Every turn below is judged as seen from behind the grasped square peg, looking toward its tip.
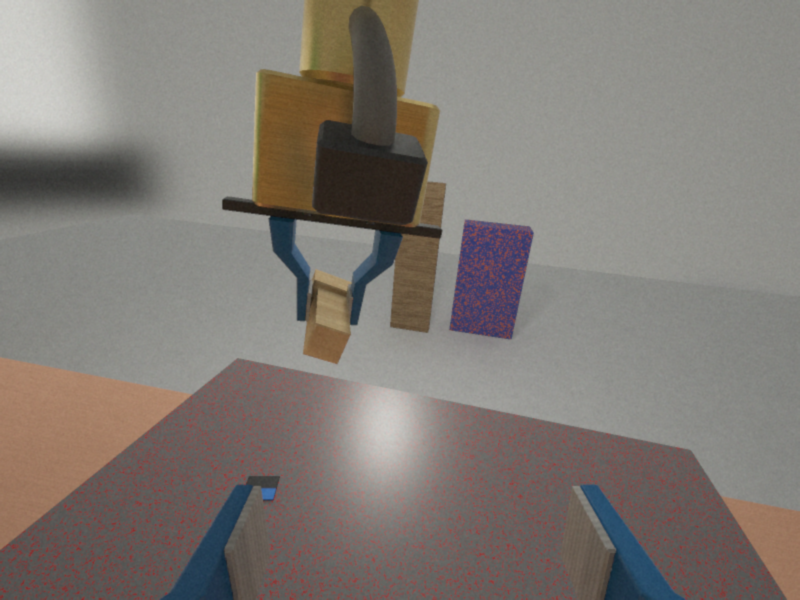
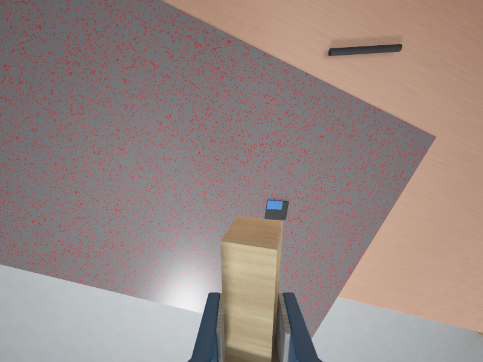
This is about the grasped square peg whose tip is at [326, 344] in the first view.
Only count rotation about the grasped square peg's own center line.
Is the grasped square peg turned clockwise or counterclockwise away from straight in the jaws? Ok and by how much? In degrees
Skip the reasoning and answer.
15.1° counterclockwise
